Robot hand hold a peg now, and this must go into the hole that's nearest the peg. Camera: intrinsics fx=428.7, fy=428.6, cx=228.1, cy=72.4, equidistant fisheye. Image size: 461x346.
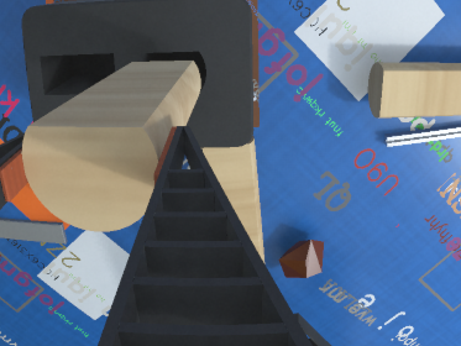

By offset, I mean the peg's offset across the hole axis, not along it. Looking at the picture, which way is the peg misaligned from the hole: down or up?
Down
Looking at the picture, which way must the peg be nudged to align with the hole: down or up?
Up
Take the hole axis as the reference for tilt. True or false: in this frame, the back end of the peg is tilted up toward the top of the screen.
True
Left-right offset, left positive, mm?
1.5 mm
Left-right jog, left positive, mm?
-1.5 mm
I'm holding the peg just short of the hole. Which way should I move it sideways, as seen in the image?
Right.
